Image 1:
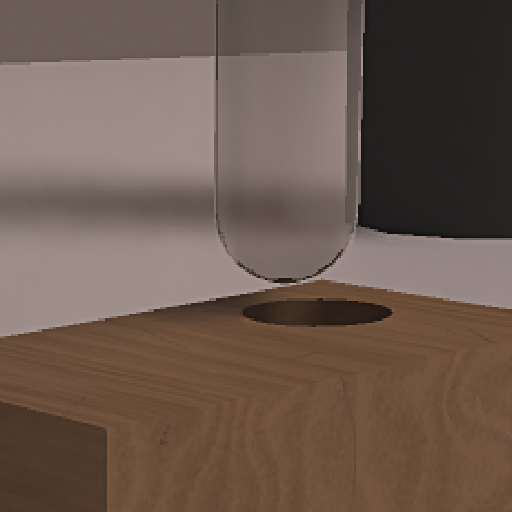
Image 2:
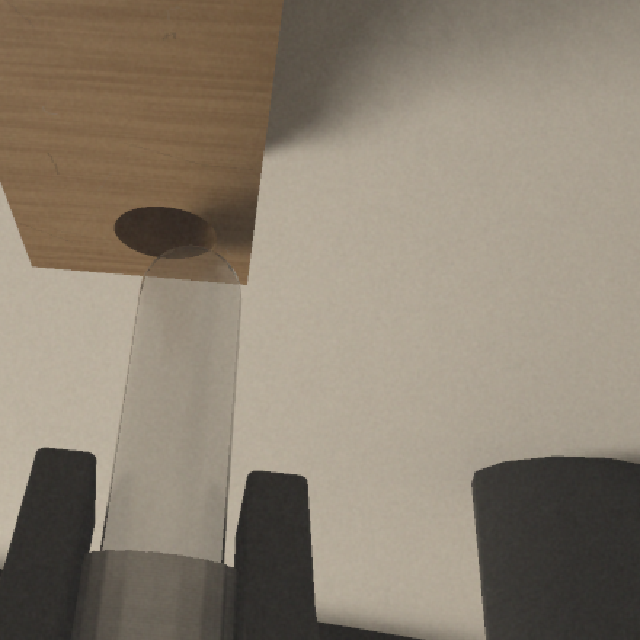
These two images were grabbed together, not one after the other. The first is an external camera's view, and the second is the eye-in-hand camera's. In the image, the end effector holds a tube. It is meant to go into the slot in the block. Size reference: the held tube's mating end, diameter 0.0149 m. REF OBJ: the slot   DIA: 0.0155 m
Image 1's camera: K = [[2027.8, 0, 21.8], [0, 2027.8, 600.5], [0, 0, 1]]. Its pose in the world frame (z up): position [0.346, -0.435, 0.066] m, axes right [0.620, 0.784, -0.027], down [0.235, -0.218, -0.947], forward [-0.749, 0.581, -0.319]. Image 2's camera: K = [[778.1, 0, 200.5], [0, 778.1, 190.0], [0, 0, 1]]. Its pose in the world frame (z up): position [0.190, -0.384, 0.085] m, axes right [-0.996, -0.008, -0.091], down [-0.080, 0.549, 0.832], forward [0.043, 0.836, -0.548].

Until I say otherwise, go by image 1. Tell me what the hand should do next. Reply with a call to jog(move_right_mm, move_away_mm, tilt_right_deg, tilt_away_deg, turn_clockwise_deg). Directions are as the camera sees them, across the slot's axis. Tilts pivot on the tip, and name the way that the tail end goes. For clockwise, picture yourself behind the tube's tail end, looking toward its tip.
jog(3.3, -3.4, 0, 0, 0)
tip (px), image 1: (285, 280)
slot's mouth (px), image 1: (316, 312)
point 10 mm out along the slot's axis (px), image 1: (318, 215)
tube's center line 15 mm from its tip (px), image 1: (287, 135)
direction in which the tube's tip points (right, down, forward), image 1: [0.03, 0.95, 0.32]
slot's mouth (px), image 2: (165, 234)
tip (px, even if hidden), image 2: (195, 252)
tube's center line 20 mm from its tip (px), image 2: (180, 382)
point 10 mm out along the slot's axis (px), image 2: (157, 294)
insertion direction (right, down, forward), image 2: [0.09, -0.83, 0.55]
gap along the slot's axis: 2.7 mm
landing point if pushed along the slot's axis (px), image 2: (196, 237)
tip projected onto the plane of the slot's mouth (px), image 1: (284, 306)
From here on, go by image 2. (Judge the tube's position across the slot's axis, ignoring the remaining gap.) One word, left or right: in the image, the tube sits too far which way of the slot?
right
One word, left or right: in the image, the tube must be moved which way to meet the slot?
left
